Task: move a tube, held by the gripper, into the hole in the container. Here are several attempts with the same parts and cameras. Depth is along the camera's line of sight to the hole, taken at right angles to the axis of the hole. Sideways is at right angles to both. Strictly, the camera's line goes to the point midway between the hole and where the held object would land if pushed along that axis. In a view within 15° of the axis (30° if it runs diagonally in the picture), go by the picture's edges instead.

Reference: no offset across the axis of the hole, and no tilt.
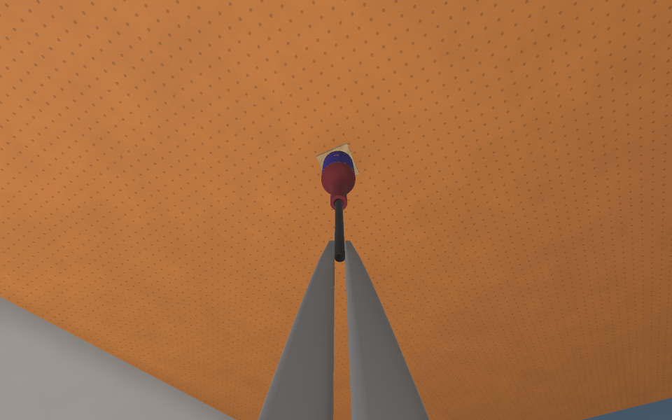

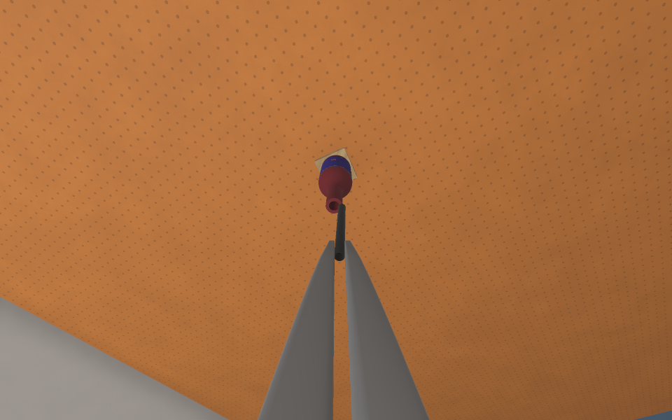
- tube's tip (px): (341, 207)
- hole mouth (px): (334, 205)

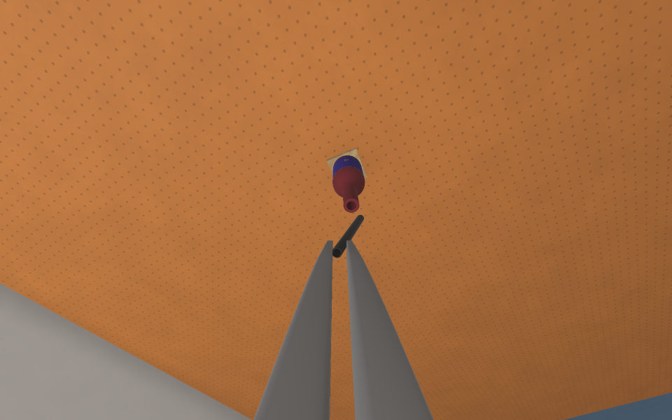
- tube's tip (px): (360, 218)
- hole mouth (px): (351, 205)

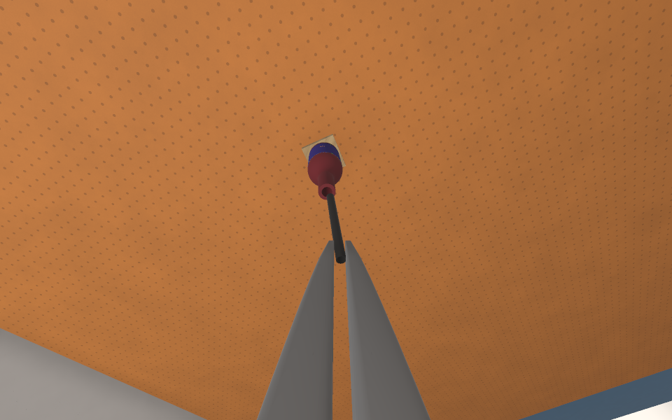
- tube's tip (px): (330, 196)
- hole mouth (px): (327, 191)

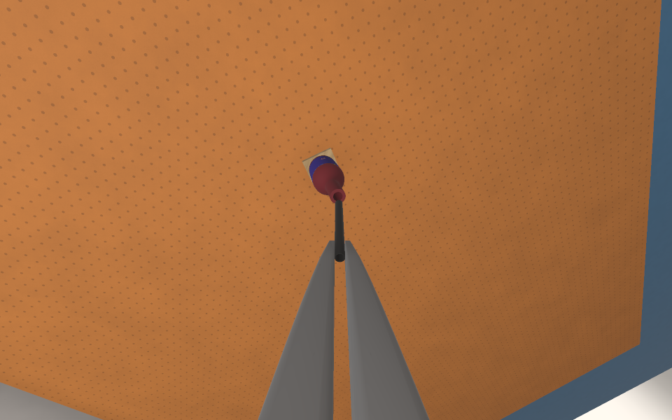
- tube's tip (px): (338, 203)
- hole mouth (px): (337, 196)

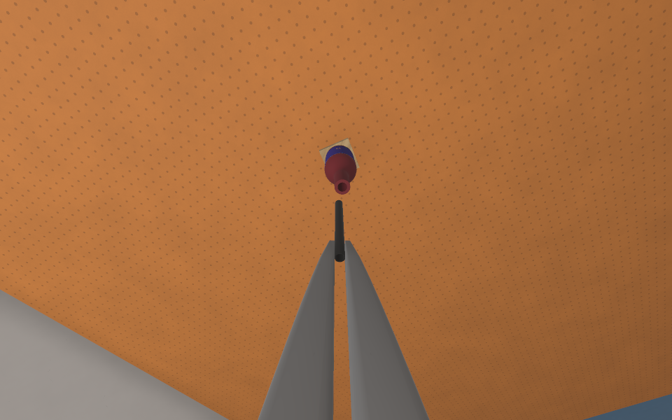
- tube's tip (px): (338, 203)
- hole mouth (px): (342, 187)

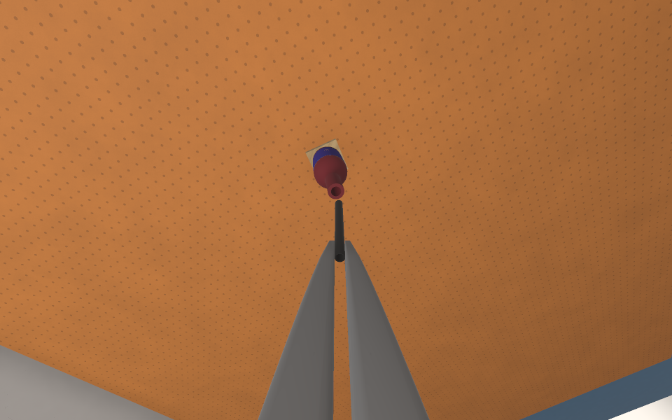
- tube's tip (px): (338, 203)
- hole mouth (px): (336, 191)

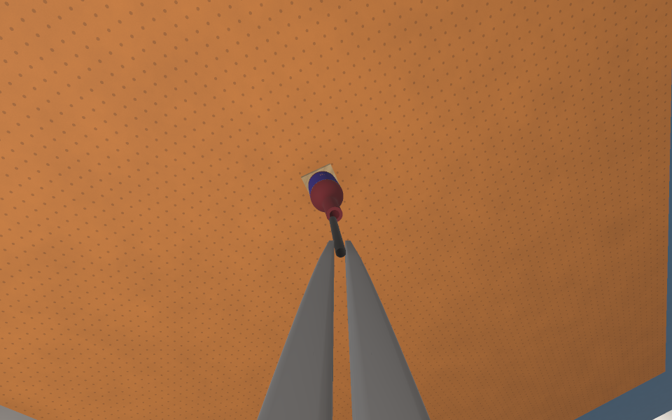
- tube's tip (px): (332, 219)
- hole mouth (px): (334, 214)
